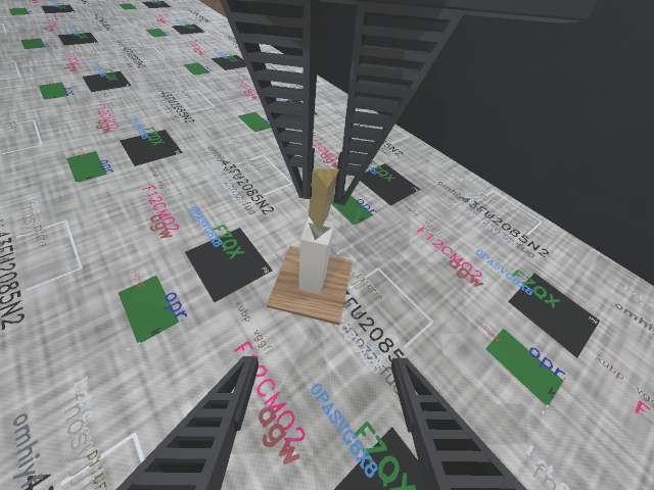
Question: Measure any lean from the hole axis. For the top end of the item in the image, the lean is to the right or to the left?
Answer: right
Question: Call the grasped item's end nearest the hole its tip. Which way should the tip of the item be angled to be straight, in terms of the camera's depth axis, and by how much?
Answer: Toward the camera, 15°
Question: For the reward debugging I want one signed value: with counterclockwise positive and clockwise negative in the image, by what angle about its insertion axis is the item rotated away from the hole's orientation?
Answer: 18°
